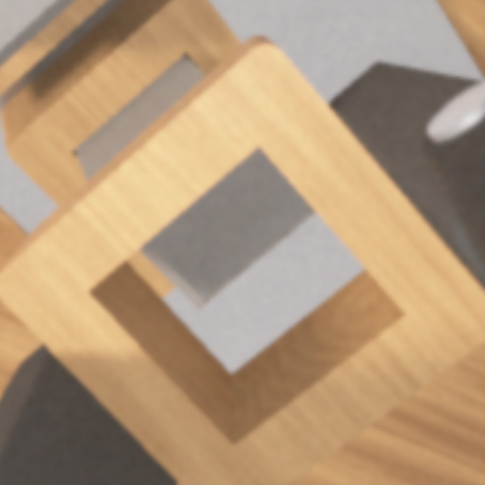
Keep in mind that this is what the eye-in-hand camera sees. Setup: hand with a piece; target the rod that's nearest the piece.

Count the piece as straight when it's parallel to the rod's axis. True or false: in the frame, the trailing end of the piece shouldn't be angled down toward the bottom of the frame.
False
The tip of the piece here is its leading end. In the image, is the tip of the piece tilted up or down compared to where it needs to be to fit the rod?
down
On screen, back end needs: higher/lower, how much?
Lower, 10°
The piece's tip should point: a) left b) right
a
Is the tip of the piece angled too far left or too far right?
Too far right
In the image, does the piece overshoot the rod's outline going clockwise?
No.
